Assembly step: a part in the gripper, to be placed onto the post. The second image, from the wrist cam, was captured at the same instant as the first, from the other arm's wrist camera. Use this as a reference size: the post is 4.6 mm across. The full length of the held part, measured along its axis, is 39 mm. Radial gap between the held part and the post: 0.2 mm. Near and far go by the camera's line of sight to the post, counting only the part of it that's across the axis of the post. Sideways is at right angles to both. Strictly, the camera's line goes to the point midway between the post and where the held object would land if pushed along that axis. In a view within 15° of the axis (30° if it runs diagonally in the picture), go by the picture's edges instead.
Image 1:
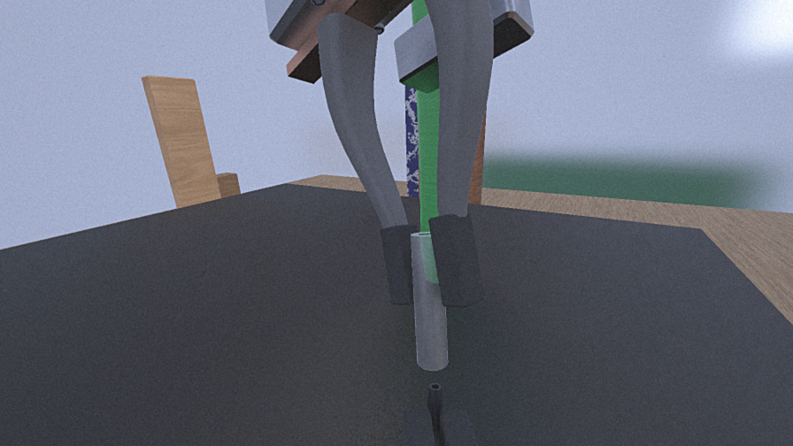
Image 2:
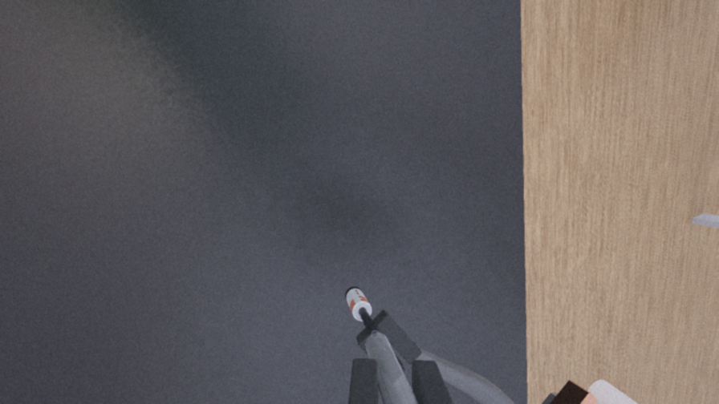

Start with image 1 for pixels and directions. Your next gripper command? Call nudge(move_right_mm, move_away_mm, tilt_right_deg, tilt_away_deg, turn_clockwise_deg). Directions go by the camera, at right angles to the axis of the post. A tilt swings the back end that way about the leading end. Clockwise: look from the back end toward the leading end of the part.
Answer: nudge(0.9, -0.5, 4, 1, 0)
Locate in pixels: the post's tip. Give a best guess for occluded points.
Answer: [435, 386]
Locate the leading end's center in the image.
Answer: [432, 362]
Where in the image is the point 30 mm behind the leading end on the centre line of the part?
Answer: [428, 265]
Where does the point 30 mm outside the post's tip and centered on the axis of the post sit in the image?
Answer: [437, 290]
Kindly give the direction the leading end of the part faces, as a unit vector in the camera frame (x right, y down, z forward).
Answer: [0.06, 0.99, 0.10]
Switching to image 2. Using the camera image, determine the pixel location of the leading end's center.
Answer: [376, 343]
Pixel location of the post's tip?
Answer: [374, 334]
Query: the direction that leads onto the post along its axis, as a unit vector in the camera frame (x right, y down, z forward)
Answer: [-0.19, 0.01, 0.98]
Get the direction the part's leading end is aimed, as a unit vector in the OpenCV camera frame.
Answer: [-0.15, -0.04, 0.99]
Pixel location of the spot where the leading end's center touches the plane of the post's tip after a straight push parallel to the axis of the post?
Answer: [372, 335]
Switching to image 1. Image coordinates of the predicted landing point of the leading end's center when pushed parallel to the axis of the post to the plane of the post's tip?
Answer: [432, 385]
